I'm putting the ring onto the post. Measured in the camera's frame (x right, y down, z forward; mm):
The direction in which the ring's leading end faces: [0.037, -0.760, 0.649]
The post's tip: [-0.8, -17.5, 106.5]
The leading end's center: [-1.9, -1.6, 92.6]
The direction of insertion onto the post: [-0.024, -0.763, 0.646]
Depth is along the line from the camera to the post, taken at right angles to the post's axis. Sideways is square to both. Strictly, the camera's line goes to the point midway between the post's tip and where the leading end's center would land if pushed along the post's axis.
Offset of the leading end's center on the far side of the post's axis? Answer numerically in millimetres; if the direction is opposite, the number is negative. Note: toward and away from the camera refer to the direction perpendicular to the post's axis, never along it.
-0.4
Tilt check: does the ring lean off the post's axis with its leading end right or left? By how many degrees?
Right, 3.5 degrees
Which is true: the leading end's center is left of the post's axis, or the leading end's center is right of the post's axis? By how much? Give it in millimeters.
Left, 1.5 mm
